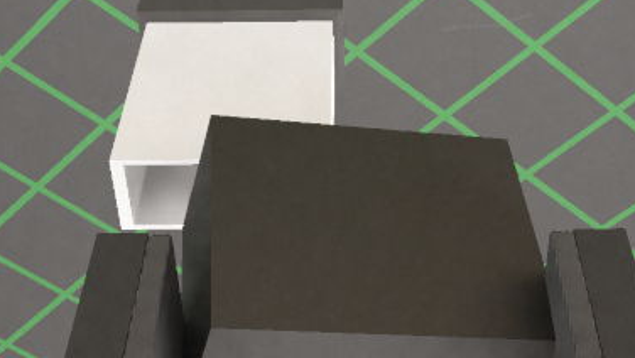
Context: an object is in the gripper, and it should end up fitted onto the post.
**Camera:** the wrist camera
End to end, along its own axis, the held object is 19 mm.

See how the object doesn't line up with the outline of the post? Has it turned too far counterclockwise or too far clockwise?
clockwise

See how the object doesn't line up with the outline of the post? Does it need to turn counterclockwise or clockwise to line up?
counterclockwise

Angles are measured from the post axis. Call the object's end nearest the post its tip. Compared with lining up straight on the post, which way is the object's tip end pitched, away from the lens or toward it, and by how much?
Toward the lens, 5°

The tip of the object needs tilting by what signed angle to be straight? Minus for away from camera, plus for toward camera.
-5°

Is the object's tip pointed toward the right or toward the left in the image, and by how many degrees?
Toward the left, 7°

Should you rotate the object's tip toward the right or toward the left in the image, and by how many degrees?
Toward the right, 7°

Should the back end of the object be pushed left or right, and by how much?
Left, 7°

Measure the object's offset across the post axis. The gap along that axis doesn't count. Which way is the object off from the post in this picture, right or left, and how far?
Right, 10.6 mm

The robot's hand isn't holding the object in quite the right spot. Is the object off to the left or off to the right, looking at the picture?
It's off to the right.

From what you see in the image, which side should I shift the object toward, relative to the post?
The left

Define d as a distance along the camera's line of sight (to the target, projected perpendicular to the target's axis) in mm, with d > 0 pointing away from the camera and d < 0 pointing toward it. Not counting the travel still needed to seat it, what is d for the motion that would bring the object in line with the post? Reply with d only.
6.0
